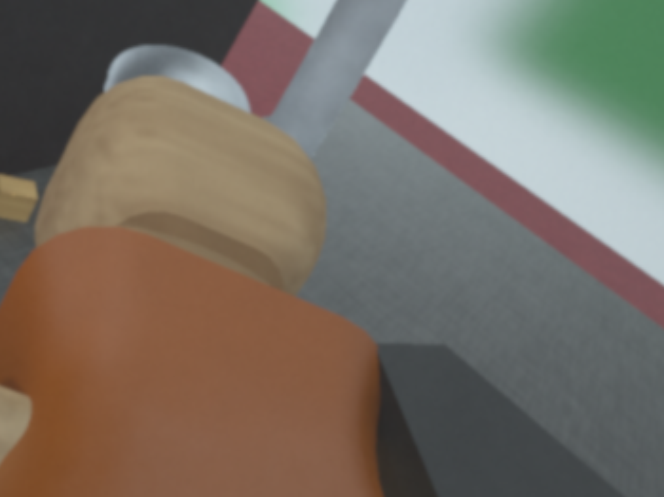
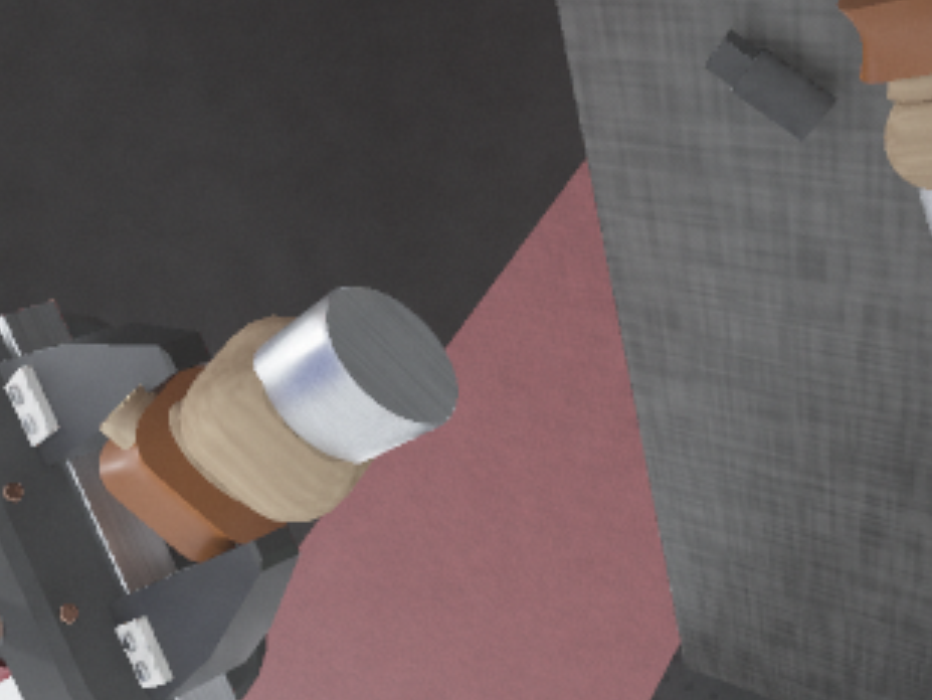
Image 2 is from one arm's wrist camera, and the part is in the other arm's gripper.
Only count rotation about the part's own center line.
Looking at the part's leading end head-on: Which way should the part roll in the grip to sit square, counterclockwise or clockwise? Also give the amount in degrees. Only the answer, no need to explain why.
26° clockwise
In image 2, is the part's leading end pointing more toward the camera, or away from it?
toward
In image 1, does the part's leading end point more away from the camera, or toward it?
away
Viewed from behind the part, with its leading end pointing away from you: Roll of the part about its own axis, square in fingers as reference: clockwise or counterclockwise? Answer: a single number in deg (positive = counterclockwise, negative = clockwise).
-26
